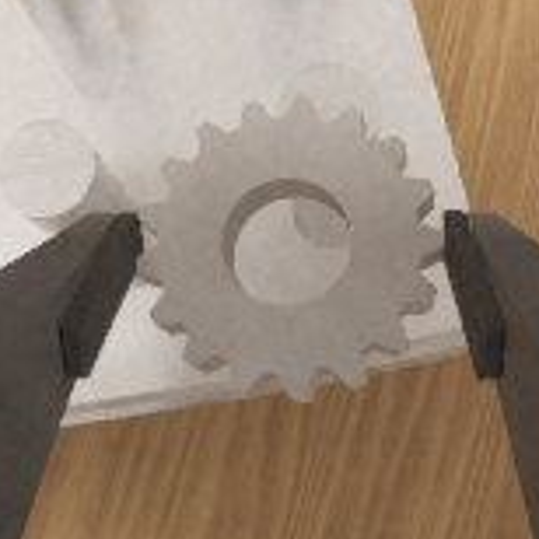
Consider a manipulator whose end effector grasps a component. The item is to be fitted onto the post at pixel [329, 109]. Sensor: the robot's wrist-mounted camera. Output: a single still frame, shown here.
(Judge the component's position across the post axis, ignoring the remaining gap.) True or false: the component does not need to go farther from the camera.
False
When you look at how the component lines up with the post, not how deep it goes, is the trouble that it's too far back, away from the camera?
No
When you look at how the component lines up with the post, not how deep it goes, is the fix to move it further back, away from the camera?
Yes
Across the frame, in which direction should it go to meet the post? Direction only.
right
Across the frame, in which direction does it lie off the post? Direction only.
left
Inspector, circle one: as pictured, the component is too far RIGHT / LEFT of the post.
Left
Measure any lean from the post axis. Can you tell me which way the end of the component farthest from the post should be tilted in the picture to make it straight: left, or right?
Right
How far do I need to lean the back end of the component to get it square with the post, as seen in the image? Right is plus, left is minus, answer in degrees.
5°
